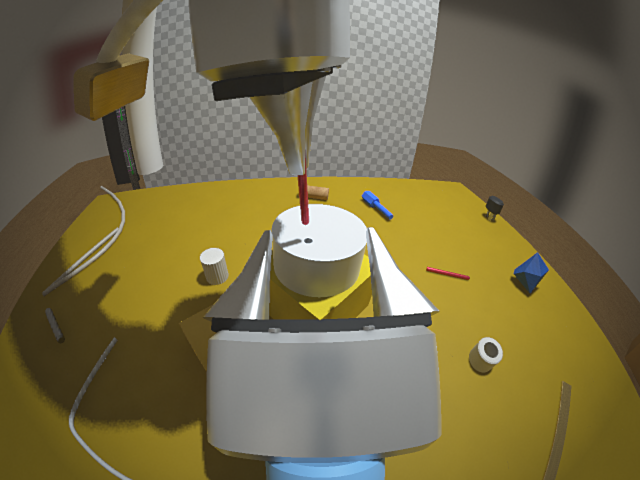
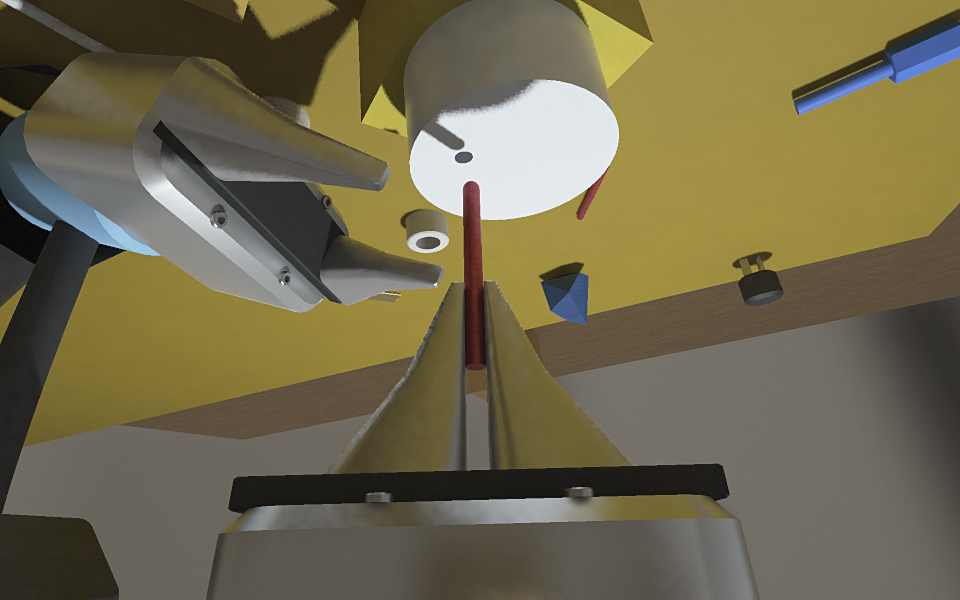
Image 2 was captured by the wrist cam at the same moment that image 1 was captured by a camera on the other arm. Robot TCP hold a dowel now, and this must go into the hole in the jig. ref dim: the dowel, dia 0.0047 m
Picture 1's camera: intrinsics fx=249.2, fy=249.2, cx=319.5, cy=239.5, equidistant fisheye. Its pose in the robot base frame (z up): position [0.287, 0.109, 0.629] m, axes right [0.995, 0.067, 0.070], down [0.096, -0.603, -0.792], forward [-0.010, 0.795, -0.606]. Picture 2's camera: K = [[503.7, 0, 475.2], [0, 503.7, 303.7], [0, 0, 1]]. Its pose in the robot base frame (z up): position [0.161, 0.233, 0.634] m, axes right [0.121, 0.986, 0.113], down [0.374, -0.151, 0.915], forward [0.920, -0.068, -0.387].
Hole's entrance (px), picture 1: (308, 240)
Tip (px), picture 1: (305, 224)
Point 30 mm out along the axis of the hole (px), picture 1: (310, 195)
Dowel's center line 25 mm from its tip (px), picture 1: (302, 186)
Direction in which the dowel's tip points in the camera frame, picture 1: [0.02, 0.75, 0.66]
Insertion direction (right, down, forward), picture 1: [-0.07, 0.79, 0.61]
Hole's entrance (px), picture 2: (463, 157)
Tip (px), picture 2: (471, 183)
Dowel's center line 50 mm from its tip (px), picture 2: (475, 350)
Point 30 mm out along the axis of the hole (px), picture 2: (475, 247)
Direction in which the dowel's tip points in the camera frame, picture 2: [-0.02, -0.89, 0.46]
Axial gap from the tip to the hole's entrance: 10.7 mm
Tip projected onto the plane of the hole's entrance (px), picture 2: (466, 152)
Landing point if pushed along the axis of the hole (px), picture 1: (305, 239)
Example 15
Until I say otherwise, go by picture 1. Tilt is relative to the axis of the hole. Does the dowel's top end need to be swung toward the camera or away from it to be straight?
The top end needs to be swung away from the camera.
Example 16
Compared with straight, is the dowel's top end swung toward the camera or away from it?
The top end is swung toward the camera.
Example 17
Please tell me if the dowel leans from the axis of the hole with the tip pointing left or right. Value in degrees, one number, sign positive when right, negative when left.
5.5
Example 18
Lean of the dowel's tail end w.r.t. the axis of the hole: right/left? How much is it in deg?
Left, 5.5 degrees
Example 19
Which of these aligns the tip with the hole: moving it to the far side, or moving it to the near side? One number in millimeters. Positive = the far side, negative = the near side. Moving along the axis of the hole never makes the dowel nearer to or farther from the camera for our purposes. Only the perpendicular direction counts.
-1.4
